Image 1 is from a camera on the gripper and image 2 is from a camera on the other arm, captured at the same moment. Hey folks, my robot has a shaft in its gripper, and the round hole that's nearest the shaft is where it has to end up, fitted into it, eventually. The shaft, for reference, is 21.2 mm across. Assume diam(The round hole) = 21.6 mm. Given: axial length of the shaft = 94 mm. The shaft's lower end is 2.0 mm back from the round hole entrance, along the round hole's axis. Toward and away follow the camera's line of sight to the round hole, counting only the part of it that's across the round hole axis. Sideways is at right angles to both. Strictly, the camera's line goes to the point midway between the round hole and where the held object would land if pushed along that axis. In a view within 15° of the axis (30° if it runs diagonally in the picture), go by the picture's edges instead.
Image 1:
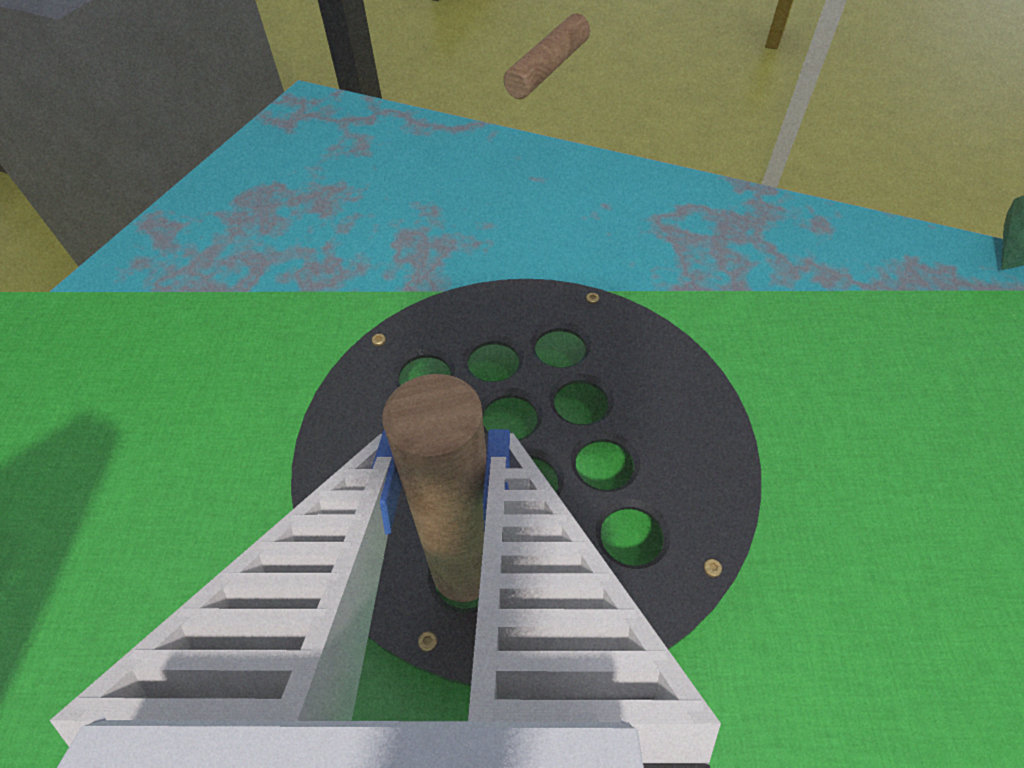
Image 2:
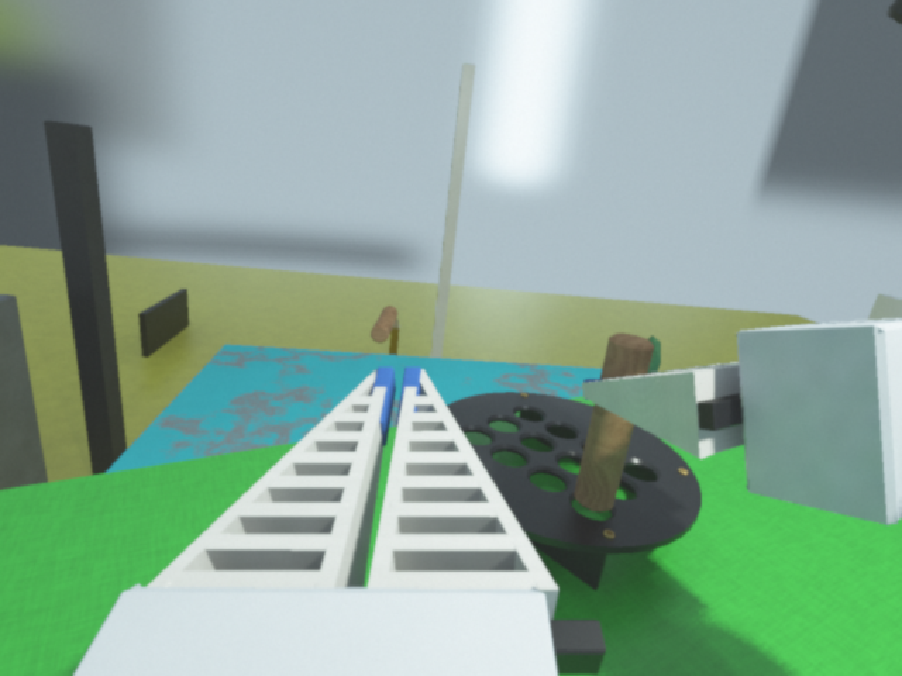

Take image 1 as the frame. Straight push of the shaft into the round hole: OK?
Yes. It's lined up and straight, so slide it straight in.
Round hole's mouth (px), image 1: [466, 573]
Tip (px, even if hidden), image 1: [465, 571]
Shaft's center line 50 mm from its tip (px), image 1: [450, 502]
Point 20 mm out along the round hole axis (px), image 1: [461, 550]
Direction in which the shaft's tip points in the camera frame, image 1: [0.01, 0.59, 0.80]
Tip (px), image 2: [593, 501]
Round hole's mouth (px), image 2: [592, 504]
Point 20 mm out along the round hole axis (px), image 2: [600, 473]
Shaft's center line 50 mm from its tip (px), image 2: [612, 419]
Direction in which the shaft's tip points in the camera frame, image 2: [-0.11, 0.95, 0.31]
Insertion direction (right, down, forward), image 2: [-0.11, 0.94, 0.31]
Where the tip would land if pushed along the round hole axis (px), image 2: [592, 504]
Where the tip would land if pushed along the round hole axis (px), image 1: [465, 573]
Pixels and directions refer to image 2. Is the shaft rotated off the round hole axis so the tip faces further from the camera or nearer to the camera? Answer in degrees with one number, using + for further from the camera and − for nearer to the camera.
-0.3
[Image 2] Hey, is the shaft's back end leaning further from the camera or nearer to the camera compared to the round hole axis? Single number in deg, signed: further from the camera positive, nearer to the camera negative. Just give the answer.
0.3
